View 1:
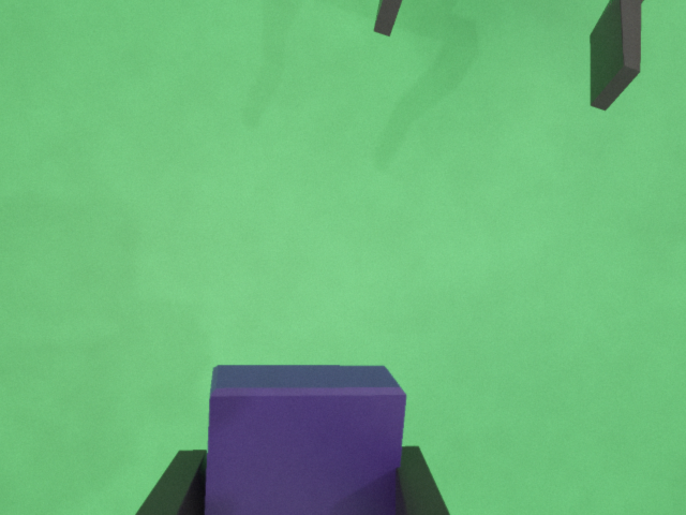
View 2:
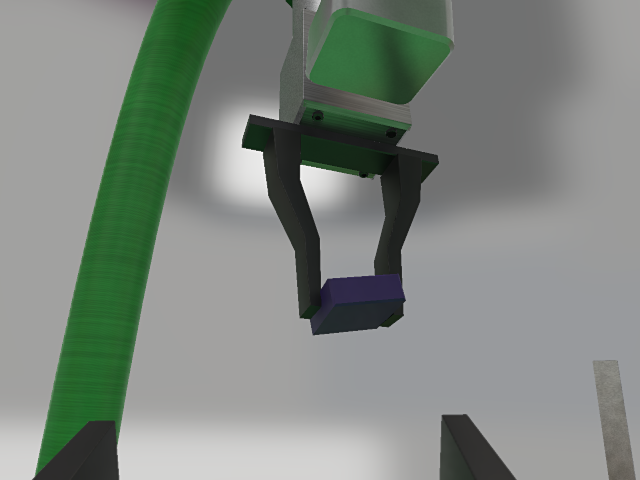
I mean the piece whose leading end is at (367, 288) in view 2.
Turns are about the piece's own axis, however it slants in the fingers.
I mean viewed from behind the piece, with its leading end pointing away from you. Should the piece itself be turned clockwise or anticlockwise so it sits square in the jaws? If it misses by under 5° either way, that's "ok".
Anticlockwise
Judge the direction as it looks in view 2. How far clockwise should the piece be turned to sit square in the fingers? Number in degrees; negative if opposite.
10
